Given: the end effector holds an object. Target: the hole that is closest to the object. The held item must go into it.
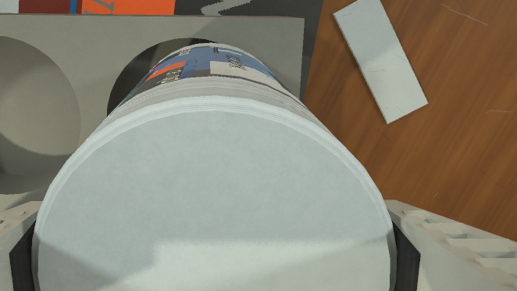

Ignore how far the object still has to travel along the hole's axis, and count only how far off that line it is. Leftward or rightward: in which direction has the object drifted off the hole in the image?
Rightward

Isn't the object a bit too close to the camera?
Yes
